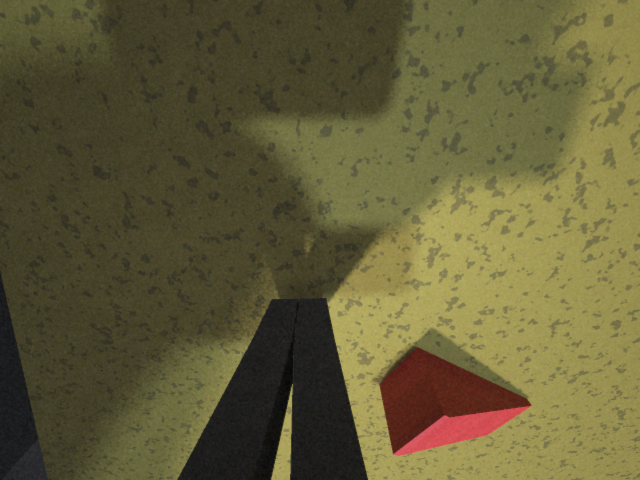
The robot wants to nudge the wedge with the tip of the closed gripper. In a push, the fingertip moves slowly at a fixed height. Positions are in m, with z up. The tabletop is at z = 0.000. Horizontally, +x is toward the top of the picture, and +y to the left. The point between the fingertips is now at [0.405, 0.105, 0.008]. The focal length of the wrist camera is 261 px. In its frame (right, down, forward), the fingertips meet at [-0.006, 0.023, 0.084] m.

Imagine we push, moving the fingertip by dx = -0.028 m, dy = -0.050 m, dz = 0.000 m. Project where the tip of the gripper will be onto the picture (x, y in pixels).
[439, 373]

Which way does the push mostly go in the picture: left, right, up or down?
right

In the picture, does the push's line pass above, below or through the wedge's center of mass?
Above it

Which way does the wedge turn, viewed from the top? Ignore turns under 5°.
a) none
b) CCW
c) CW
c
